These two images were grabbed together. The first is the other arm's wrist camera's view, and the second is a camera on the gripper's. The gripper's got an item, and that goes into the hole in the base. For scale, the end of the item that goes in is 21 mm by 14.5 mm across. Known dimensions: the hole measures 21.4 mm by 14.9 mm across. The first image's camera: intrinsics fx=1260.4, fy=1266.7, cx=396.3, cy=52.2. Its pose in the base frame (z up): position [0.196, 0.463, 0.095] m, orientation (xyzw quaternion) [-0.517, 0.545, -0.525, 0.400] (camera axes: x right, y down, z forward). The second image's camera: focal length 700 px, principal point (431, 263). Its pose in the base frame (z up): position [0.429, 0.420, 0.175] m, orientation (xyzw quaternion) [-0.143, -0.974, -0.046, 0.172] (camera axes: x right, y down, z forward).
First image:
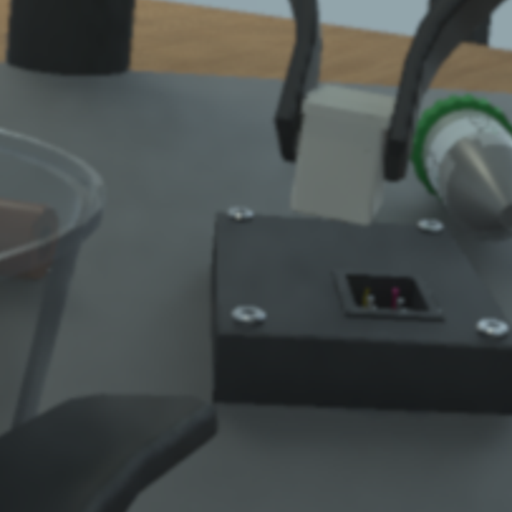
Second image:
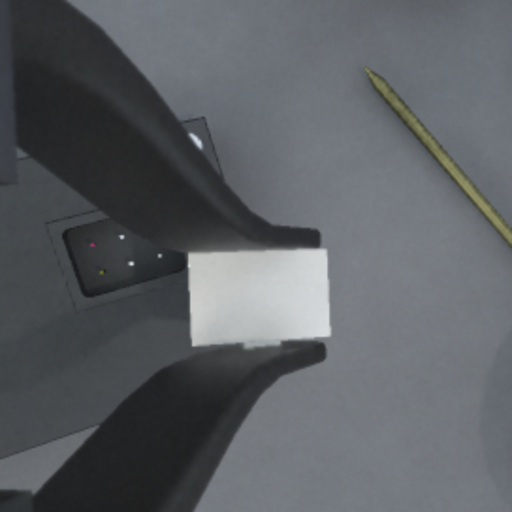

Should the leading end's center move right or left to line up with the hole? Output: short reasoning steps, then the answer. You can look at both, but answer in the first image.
Leading end at (337, 205), hole at (386, 291)
Gap along the axis ≈ 22.4 mm
Pushed straight in, it lands at (325, 323)
Its miss has a component of 56.8 px left
Scale that way ≈ 5.17 px/mm
Offset = 56.8 / 5.17 = 11.0 mm
So: right
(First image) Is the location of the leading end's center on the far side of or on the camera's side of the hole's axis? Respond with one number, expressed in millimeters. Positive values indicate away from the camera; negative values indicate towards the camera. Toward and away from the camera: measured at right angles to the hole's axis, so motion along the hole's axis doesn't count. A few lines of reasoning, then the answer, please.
Leading end at (337, 205), hole at (386, 291)
Gap along the axis ≈ 22.4 mm
Pushed straight in, it lands at (325, 323)
Its miss has a component of 37.6 px towards the camera
Scale that way ≈ 1.72 px/mm
Offset = 37.6 / 1.72 = 21.9 mm
So: -21.9
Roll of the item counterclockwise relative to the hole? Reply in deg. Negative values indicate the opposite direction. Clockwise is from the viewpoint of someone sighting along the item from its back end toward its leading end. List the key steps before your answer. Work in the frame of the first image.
Across its leading end, its midline runs from (299, 197) to (376, 213)
Matched to the hole, that would run from (298, 200) to (376, 210)
So it's rolled about 15° clockwise
So: -15
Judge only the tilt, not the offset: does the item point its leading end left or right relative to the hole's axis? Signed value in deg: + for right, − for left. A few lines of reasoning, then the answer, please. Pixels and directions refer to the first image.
Leading end at (337, 205)
10 mm back along its center line: (346, 152)
If it were straight, that would be at (343, 151)
The difference has a component of 3.5 px right
At about 5.51 px/mm, that's 3.5 / 5.51 = 0.6 mm
Its back end leans asin(0.6 / 10) = 3° that way, so its leading end points left
So: -3
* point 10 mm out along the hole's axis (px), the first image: (391, 243)
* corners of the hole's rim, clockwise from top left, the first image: (344, 272), (414, 277), (431, 312), (355, 308)
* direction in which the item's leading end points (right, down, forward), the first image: [-0.17, 0.98, 0.12]
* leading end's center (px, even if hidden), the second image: (250, 293)
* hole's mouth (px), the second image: (126, 250)
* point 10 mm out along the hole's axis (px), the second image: (123, 251)
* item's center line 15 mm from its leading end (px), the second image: (258, 295)
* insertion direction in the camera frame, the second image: [-0.35, -0.04, 0.94]
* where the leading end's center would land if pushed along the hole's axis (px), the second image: (240, 285)
